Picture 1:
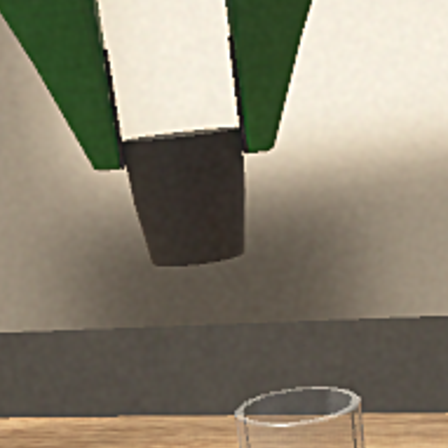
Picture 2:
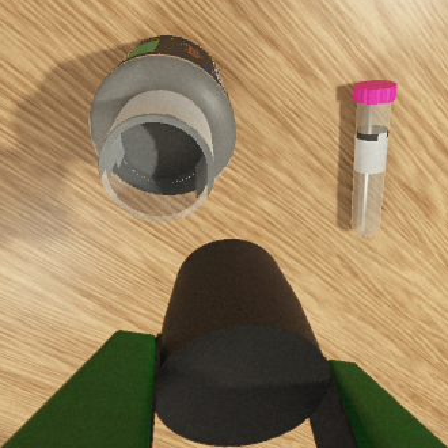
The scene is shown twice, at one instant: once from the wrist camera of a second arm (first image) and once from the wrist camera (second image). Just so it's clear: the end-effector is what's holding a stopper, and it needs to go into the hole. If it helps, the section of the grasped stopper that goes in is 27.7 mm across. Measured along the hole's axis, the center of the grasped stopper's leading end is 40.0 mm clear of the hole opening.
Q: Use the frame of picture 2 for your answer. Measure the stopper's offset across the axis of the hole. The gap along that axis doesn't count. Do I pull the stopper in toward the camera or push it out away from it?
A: Pull it in toward the camera, 10 mm.

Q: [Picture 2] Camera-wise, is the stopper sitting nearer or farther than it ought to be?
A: farther

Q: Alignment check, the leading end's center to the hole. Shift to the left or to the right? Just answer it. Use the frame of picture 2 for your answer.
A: Left

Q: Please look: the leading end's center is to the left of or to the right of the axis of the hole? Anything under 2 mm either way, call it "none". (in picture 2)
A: Right

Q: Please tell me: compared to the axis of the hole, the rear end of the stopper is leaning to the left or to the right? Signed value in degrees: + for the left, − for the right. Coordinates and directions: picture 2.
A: 0

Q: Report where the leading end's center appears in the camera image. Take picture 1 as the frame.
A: (198, 257)

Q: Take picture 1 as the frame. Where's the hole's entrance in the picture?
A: (297, 405)

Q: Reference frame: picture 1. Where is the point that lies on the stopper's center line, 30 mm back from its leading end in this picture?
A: (181, 134)

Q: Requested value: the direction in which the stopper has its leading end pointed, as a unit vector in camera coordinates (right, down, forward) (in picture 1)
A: [0.11, 0.95, 0.30]

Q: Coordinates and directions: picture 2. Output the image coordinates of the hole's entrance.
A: (157, 171)

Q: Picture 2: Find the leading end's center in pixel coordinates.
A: (228, 283)

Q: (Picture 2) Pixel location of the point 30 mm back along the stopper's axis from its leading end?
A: (242, 391)

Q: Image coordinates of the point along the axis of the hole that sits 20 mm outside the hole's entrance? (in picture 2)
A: (152, 202)

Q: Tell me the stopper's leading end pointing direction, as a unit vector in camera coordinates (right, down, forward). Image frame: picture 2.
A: [-0.14, -0.52, 0.84]

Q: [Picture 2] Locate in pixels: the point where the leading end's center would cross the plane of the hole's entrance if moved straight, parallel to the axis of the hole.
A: (218, 205)

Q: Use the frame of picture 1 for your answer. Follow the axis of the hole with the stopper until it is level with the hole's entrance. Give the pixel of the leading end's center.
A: (220, 409)
